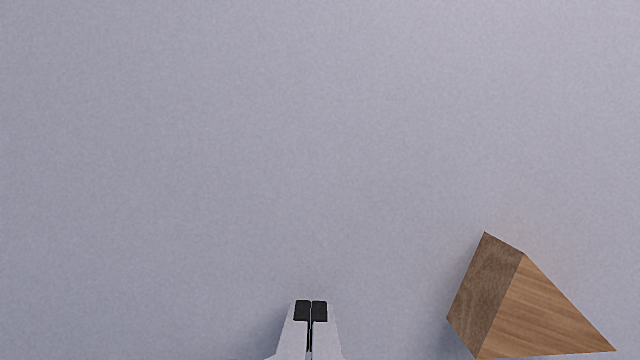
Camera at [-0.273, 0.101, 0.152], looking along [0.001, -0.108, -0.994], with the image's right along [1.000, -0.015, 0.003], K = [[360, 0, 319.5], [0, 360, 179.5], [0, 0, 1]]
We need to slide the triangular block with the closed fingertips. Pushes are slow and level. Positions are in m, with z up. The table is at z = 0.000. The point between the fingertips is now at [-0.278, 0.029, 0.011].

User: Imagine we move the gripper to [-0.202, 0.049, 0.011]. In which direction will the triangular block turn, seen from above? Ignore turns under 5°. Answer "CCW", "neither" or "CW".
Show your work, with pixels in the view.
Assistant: The push goes from [310, 315] to [495, 266].
In the view, it goes mostly right.
The center of mass is at [515, 302]. Projected to the push's height, it's at [510, 298].
The push's line passes above the center of mass.
Pushing right, above the center of mass, turns it clockwise.
Answer: CW
